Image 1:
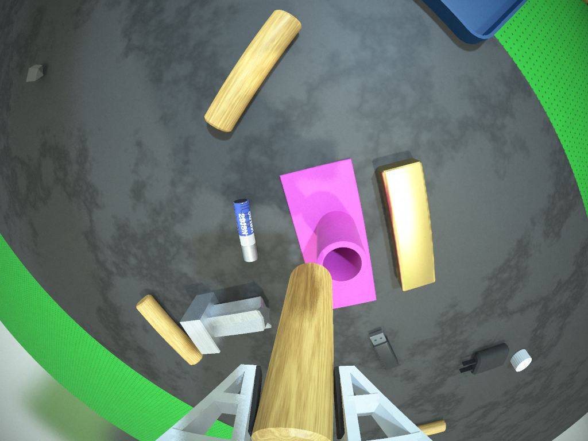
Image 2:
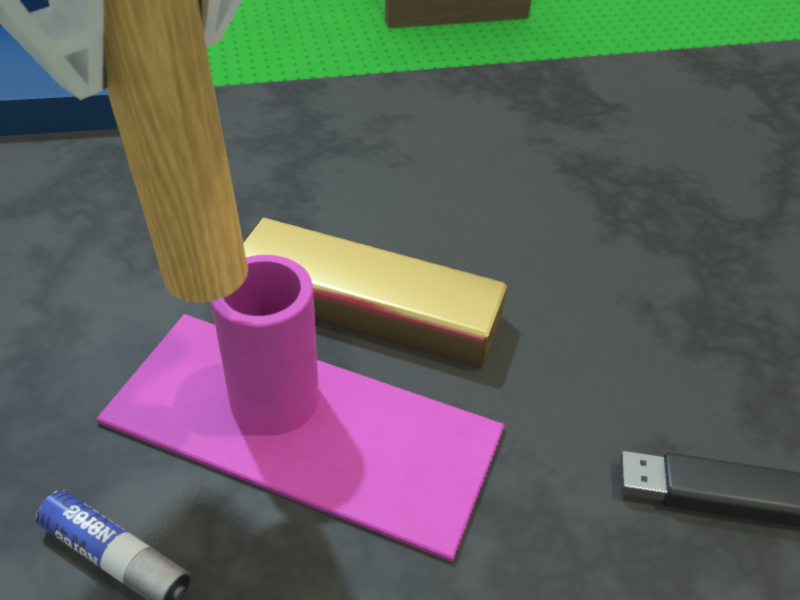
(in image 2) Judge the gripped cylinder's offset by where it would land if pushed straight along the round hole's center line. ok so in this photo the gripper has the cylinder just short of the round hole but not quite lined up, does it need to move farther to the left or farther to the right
farther to the right
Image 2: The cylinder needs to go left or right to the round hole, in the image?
Right
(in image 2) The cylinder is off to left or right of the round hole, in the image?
Left
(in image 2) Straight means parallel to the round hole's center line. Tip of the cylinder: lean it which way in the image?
Left
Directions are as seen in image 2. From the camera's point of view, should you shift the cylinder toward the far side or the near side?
The far side
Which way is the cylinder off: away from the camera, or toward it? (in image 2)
toward
